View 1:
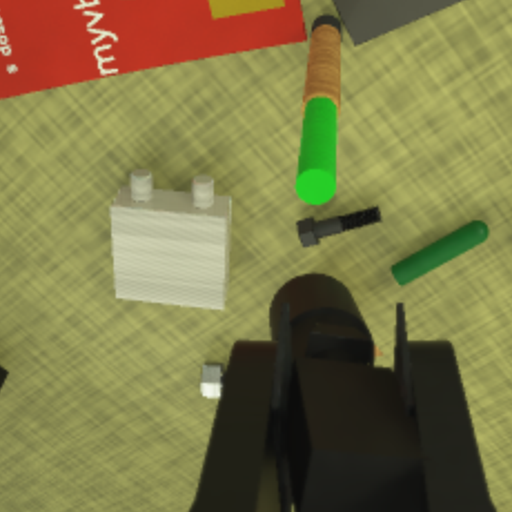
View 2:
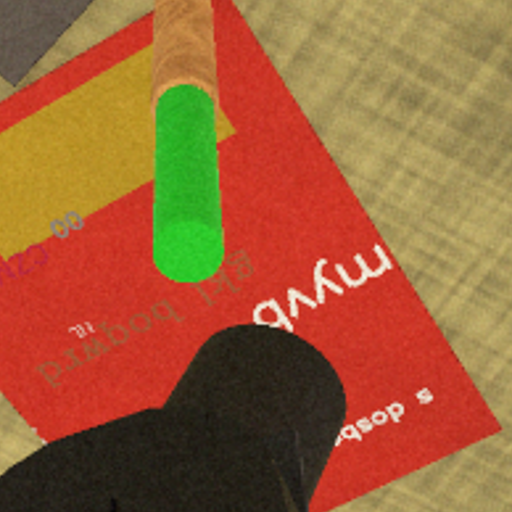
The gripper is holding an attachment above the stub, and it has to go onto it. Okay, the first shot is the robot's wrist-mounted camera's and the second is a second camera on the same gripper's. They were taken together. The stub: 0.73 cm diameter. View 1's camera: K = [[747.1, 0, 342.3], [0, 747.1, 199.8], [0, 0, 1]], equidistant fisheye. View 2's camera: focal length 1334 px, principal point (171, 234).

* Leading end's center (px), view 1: (312, 314)
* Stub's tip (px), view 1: (315, 187)
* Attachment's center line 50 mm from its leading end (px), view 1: (364, 488)
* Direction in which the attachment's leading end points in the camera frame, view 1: [-0.13, -0.17, 0.98]
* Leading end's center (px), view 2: (268, 391)
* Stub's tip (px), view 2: (188, 252)
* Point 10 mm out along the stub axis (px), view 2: (189, 305)
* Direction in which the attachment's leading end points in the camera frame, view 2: [0.36, -0.47, 0.81]
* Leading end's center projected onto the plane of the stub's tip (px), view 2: (250, 226)
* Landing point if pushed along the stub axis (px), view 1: (317, 220)

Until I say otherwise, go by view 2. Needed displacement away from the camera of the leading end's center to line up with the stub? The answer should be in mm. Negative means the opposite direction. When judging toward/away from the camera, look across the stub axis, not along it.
3

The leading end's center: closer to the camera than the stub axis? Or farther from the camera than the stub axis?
Closer

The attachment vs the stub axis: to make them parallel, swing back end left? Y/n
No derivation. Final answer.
No

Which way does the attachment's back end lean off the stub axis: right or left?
Left

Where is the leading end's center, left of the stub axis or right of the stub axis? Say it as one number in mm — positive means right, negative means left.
6
